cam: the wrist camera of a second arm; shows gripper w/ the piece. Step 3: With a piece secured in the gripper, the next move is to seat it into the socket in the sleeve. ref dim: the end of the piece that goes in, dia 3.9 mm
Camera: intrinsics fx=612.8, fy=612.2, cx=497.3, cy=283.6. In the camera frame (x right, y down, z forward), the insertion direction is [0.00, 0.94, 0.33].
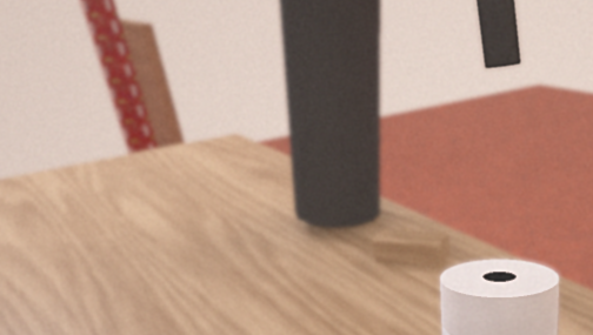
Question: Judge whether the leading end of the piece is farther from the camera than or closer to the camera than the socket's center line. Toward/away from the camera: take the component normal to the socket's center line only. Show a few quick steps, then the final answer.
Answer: Tip at (503, 66), socket at (499, 276)
Gap along the axis ≈ 25.0 mm
Pushed straight in, it lands at (502, 292)
Its miss has a component of 16.1 px closer to the camera
Scale that way ≈ 2.72 px/mm
Offset = 16.1 / 2.72 = 5.9 mm
Answer: Closer
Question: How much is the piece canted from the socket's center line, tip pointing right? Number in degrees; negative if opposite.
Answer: +7
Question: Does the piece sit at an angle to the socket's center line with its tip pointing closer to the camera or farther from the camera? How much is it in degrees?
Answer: Farther, 3°
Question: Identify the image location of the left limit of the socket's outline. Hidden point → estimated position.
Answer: (482, 276)
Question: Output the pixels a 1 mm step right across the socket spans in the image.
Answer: 7.9
